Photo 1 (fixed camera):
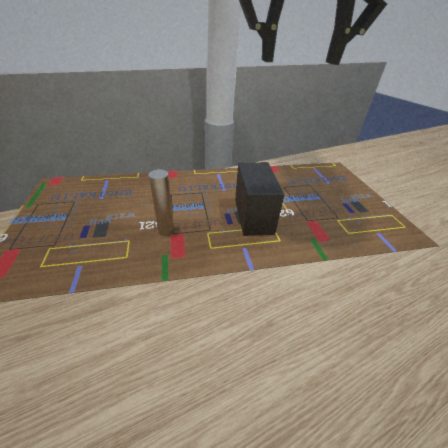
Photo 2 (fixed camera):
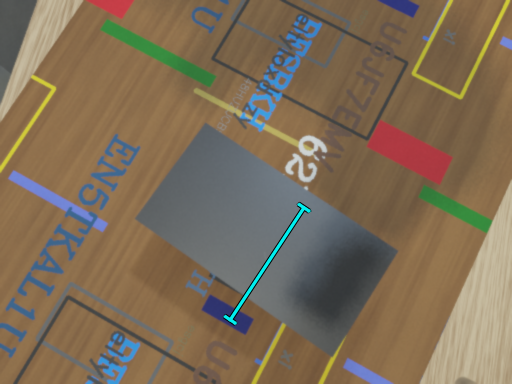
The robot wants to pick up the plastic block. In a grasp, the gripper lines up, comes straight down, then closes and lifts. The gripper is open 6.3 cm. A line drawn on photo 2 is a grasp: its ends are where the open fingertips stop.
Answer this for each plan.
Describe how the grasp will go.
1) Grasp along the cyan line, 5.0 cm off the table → A finger hits the plastic block on the way in.
